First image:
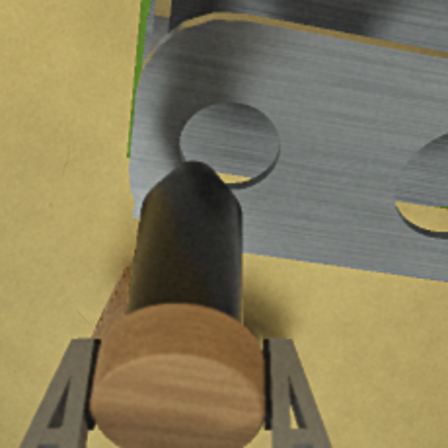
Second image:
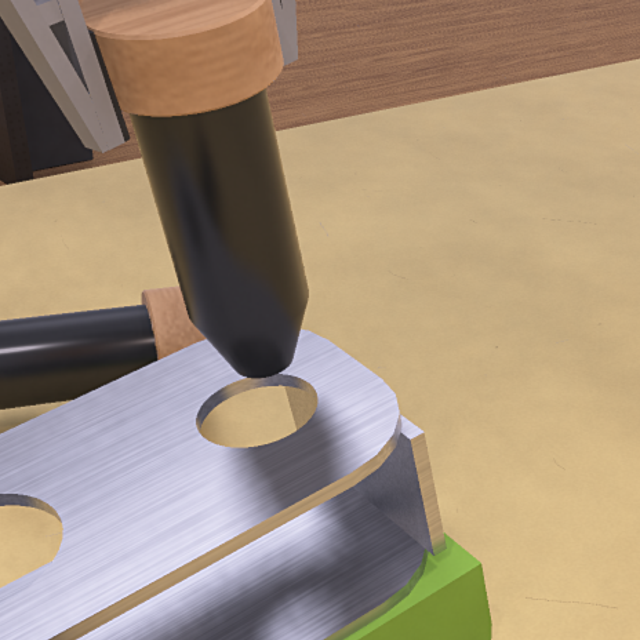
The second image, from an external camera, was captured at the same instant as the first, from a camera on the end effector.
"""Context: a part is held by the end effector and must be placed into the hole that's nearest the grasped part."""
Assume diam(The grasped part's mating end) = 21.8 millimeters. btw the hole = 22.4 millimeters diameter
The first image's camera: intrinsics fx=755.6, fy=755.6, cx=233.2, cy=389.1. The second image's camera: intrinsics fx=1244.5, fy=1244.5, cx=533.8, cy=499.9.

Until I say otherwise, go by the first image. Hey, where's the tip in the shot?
(194, 182)
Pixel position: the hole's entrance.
(229, 148)
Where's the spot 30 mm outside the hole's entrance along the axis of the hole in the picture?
(229, 238)
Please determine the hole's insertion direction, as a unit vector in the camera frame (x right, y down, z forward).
[0.00, -0.79, 0.62]
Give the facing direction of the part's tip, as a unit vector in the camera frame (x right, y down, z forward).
[0.01, -0.76, 0.65]
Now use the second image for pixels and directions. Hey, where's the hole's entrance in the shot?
(257, 409)
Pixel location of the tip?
(263, 360)
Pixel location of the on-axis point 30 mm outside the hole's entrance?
(213, 265)
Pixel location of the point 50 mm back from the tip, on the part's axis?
(199, 105)
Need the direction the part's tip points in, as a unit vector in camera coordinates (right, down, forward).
[0.06, 0.74, 0.67]
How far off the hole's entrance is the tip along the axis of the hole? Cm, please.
0.38 cm
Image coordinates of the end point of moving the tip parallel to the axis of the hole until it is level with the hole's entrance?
(268, 376)
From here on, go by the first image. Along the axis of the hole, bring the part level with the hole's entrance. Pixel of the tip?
(194, 172)
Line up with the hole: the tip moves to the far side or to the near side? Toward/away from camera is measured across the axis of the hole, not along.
near side
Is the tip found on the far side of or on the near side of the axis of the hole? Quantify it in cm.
far side, 0.67 cm
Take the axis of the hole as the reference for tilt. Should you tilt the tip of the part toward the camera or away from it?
toward
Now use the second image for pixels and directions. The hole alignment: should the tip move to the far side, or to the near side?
near side
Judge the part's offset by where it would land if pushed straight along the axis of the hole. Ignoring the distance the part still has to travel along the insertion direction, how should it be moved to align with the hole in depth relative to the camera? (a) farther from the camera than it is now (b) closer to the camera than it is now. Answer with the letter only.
b
